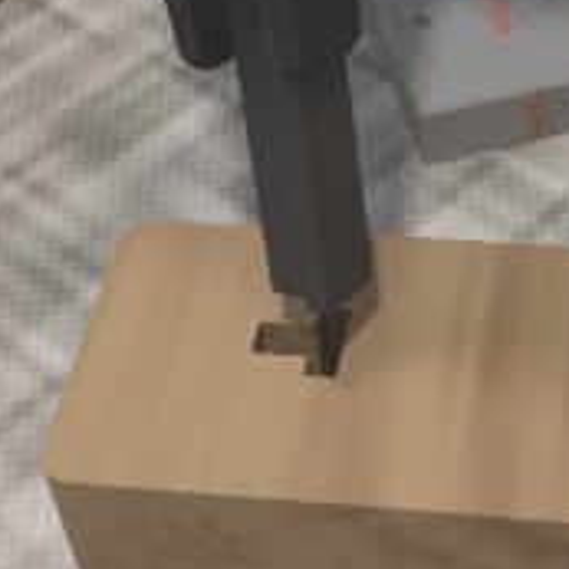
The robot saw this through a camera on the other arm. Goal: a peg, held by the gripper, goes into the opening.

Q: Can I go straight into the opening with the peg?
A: Not yet. Tilt the peg's tail end 21 degrees nearer to the camera, pivoting on its lower end. Roll it 19 degrees anticlockwise, as seen from its tail end. Move the peg 2.5 mm to the left and 0.7 mm further from the camera. Then slide it straight in.
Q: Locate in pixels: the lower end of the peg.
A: (316, 292)
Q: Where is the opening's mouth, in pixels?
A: (299, 340)
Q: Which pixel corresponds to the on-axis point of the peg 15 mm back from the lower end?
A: (296, 155)
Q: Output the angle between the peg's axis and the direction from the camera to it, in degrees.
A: 64
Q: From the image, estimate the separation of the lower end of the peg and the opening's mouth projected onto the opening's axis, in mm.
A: 7.6
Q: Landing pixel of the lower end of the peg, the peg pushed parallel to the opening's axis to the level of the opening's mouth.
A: (324, 341)
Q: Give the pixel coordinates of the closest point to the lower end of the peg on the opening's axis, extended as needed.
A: (291, 290)
